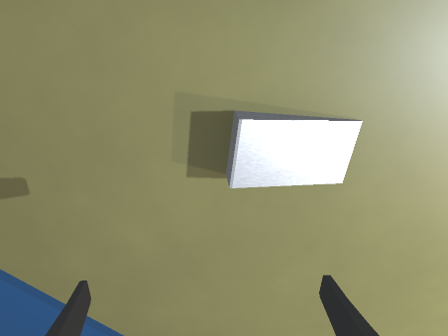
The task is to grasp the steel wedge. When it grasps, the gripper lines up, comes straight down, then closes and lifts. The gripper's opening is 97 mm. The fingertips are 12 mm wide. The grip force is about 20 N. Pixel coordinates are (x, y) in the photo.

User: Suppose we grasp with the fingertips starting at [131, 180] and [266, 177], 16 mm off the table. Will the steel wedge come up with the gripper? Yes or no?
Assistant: No
